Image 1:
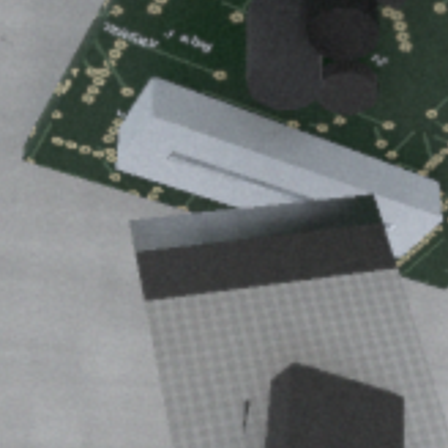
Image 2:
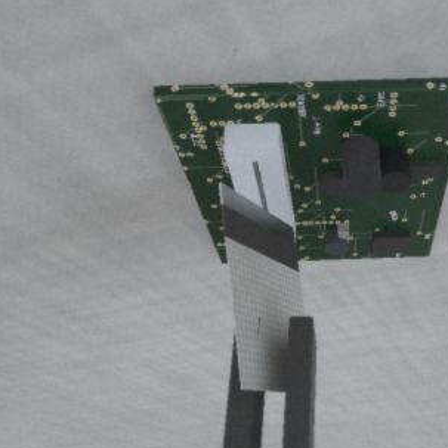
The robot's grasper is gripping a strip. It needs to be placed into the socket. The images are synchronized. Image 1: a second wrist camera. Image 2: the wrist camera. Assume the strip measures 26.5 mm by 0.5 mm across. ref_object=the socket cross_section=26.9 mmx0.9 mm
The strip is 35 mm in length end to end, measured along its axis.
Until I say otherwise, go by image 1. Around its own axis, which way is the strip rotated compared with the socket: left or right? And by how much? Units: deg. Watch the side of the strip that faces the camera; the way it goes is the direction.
Left, 23°
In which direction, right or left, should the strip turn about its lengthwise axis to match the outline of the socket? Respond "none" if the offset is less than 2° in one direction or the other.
Right
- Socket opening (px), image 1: [288, 194]
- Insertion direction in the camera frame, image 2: [-0.04, -0.91, 0.42]
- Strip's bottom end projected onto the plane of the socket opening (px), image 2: [260, 194]
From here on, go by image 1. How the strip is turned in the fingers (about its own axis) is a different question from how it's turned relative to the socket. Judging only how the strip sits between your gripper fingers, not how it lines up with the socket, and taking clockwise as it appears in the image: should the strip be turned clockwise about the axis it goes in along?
Yes
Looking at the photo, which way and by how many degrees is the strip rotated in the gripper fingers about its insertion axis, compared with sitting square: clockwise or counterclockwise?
counterclockwise, 22°
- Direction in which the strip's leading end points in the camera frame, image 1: [-0.28, -0.85, 0.44]
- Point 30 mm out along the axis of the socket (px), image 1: [290, 446]
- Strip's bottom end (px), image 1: [255, 207]
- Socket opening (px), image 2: [264, 205]
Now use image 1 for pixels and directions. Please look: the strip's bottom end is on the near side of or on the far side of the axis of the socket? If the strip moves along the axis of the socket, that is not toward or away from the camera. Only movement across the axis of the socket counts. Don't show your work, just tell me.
Near side
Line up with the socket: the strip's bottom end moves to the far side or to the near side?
Far side
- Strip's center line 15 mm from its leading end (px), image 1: [286, 325]
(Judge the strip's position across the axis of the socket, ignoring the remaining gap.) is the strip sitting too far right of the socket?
no
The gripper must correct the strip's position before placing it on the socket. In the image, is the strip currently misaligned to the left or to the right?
To the left
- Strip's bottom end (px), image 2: [259, 207]
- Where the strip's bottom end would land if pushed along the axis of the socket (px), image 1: [255, 186]
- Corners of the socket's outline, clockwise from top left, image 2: [252, 163], [257, 163], [274, 240], [270, 240]
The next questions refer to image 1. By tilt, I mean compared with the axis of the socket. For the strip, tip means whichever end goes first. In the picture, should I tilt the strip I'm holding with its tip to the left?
No
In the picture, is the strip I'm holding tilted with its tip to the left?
Yes
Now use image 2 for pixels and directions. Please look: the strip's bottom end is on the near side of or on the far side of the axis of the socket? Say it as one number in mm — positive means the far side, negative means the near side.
-3.6
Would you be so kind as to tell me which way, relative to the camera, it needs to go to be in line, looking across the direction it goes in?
Away from the camera
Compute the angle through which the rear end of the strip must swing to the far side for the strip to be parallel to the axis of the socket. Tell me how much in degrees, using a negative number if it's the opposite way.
-9
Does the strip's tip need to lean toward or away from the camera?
It needs to lean away from the camera.
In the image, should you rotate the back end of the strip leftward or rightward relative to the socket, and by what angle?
Leftward, 8°
